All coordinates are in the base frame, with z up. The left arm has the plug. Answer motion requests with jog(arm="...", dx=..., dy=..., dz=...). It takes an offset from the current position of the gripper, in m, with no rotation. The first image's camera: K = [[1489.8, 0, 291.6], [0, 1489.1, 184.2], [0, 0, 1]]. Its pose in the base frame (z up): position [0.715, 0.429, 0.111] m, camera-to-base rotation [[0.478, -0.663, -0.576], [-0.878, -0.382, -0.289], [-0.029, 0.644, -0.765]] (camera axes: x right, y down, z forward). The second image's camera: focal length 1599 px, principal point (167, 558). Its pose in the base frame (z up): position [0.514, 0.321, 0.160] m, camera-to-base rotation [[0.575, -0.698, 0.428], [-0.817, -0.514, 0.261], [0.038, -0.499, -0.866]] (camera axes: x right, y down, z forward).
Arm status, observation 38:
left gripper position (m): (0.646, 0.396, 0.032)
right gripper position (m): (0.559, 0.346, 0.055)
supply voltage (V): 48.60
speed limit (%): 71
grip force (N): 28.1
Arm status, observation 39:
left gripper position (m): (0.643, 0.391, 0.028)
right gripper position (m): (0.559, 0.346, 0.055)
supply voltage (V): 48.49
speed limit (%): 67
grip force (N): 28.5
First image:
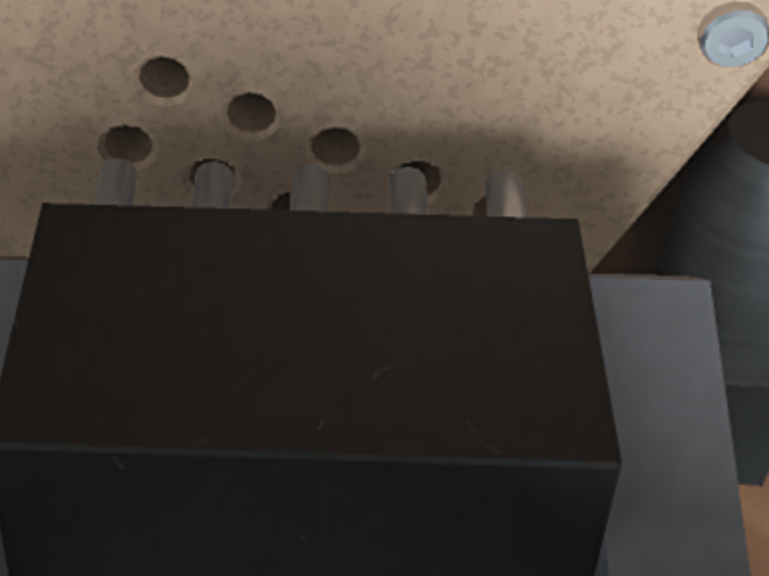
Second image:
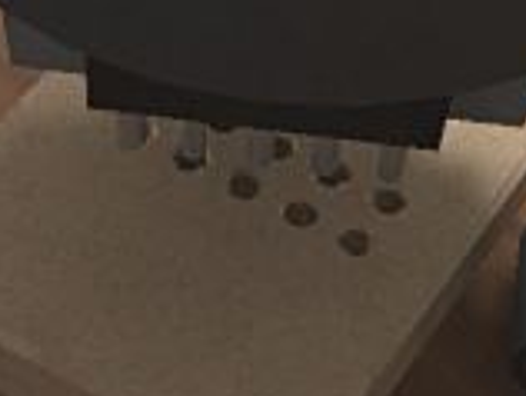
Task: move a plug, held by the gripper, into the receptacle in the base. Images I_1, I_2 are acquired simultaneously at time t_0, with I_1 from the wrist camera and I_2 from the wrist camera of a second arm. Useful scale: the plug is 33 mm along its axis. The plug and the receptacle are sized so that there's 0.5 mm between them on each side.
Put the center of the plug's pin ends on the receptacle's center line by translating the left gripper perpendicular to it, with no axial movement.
jog(arm="left", dx=0.000, dy=0.000, dz=0.000)
